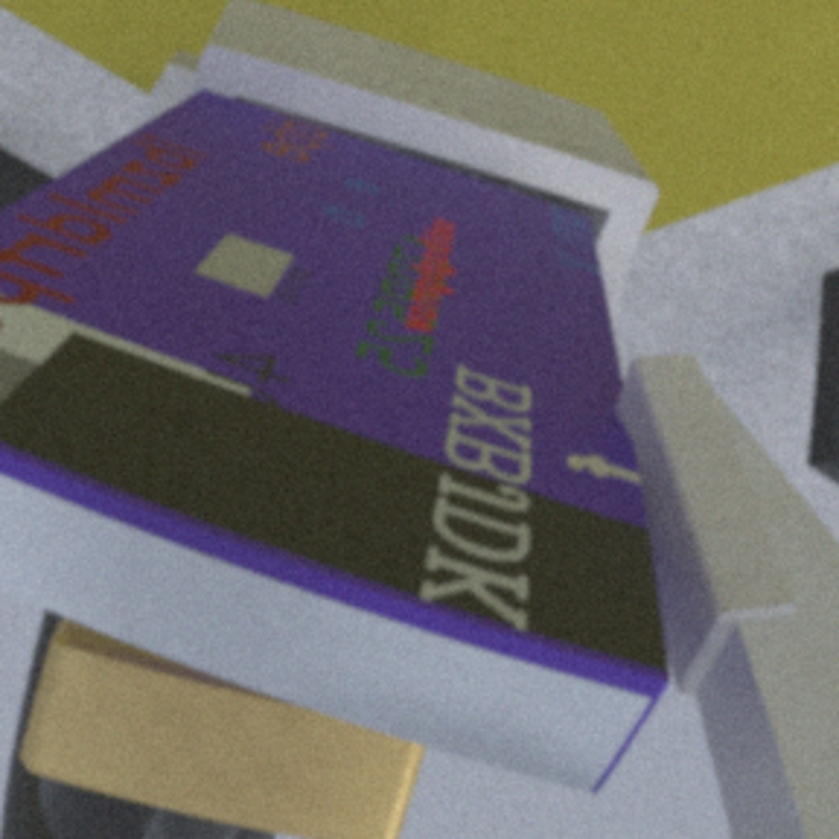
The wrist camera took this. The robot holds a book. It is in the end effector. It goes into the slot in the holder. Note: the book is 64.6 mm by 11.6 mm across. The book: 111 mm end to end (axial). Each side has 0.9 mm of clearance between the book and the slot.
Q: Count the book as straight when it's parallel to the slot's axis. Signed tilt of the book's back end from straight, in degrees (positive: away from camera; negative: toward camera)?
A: -7°
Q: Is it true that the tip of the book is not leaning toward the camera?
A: Yes
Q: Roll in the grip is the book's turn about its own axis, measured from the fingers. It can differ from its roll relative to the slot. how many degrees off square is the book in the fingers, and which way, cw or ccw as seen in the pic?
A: 15° cw
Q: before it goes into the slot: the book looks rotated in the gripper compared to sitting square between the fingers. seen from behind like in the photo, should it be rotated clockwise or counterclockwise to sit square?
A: counterclockwise
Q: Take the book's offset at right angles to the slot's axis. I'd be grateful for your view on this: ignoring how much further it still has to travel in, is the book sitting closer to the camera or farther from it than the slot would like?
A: closer
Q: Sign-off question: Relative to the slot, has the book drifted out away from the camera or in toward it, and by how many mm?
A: In toward the camera, 4 mm
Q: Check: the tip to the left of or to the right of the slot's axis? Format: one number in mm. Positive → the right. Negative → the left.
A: -5
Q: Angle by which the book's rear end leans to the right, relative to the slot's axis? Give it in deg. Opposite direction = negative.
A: -8
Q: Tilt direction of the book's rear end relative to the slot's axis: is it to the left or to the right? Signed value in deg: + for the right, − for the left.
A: -8
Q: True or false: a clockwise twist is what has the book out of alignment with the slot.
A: False
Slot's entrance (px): (416, 189)
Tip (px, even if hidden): (385, 183)
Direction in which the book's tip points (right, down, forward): [0.21, -0.28, 0.94]
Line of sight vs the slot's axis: 21°
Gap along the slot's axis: 7 mm
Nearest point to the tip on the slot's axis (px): (418, 205)
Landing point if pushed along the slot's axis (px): (383, 168)
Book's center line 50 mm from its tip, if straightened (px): (400, 335)
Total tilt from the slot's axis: 11°
